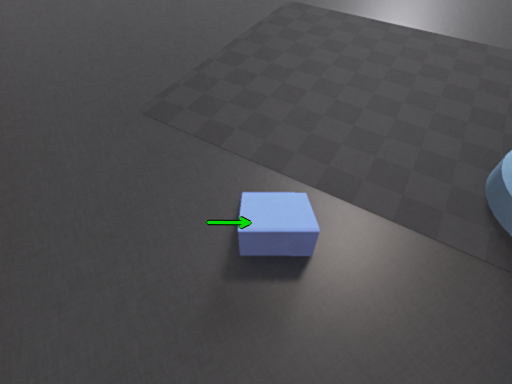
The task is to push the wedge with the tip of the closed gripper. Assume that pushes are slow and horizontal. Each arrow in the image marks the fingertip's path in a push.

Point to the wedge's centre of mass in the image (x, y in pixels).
[276, 223]
